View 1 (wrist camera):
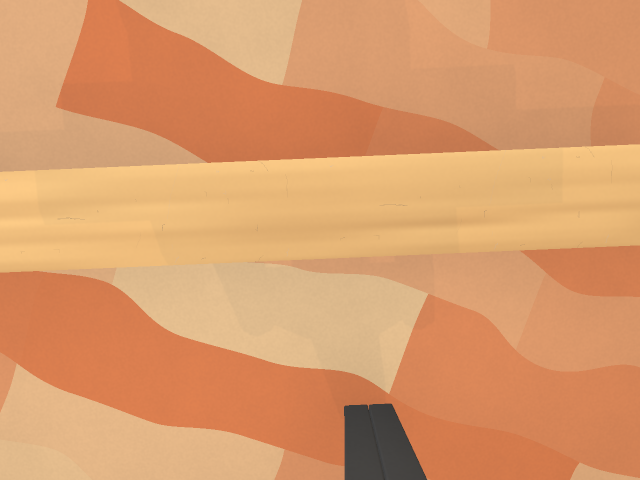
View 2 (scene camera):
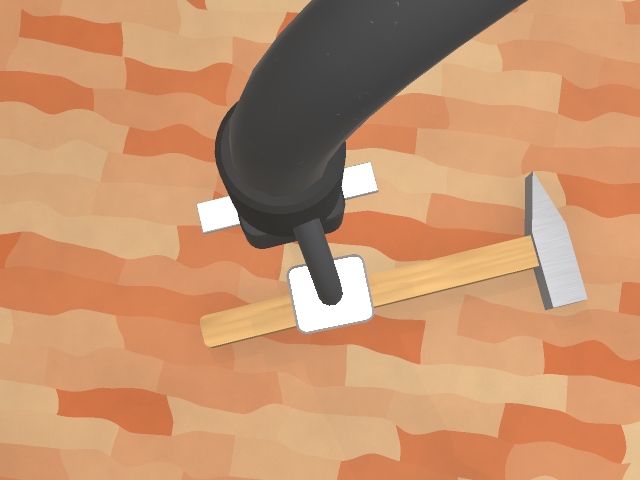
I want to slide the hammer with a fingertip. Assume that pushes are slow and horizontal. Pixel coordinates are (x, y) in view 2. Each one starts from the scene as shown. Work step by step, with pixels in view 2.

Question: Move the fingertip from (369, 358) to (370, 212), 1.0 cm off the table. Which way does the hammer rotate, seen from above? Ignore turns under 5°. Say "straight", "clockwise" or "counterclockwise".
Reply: Center of mass: (525, 257)
Looking along the push, its line passes 10.4 cm left of the center of mass.
Pushing on the left turns it clockwise.
Answer: clockwise

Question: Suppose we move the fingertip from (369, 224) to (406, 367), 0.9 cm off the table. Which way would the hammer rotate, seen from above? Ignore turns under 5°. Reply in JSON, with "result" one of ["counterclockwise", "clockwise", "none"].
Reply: Center of mass: (525, 257)
Looking along the push, its line passes 9.6 cm right of the center of mass.
Pushing on the right turns it counterclockwise.
Answer: {"result": "counterclockwise"}

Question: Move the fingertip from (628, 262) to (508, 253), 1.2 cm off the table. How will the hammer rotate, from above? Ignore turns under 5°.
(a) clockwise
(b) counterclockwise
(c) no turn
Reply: Center of mass: (525, 257)
Looking along the push, its line passes 0.2 cm right of the center of mass.
That leaves almost no lever to turn it.
Answer: c
